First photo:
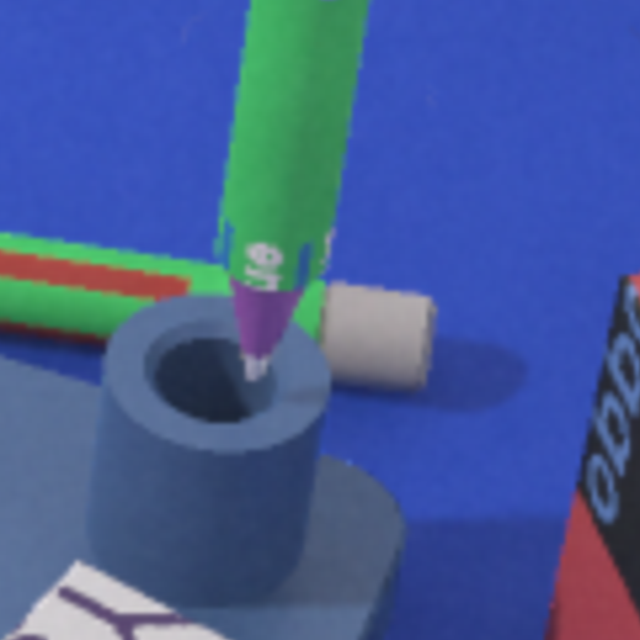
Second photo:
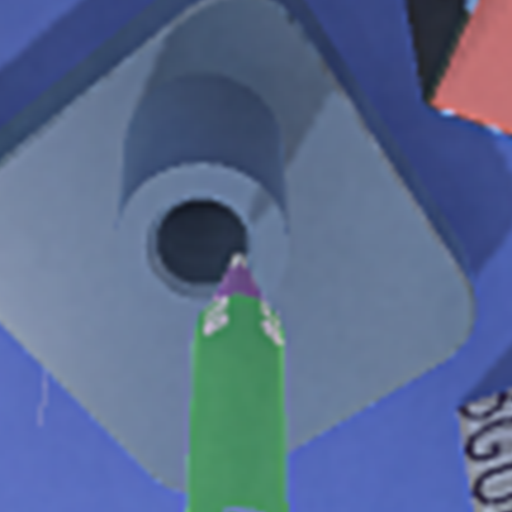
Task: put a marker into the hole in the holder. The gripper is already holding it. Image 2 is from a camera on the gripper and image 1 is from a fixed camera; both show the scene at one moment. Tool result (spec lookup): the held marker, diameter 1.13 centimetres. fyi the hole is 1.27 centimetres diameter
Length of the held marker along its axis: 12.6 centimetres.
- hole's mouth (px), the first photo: [217, 371]
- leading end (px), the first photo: [253, 377]
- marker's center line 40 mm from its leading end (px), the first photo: [296, 90]
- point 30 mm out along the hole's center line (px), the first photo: [247, 163]
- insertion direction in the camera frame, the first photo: [0.01, 0.73, 0.68]
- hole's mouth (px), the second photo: [202, 248]
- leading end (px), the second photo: [239, 257]
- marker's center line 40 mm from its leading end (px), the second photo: [237, 449]
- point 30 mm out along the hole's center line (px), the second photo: [200, 386]
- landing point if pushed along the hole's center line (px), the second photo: [239, 244]
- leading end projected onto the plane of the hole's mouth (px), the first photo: [250, 398]
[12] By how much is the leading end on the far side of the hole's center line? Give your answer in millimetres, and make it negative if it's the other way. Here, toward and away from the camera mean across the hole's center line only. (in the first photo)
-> -3.3
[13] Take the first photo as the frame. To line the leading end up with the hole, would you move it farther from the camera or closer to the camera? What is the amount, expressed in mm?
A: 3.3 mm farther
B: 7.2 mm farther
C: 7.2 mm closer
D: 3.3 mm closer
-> A
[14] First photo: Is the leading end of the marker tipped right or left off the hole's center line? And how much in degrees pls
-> 0.0°
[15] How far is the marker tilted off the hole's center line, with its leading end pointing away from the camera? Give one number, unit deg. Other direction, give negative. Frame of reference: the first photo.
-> -1.0
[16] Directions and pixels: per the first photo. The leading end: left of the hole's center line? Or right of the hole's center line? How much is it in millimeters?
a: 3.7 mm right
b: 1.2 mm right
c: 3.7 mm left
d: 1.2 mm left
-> a
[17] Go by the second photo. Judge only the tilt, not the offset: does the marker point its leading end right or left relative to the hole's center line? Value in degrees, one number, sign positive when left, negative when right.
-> -0.7
